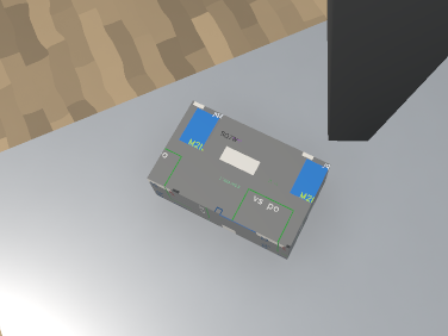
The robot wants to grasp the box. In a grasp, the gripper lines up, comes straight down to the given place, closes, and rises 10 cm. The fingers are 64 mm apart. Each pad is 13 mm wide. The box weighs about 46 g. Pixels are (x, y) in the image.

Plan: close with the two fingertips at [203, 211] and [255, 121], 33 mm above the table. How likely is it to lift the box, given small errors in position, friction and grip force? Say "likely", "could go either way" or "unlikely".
likely
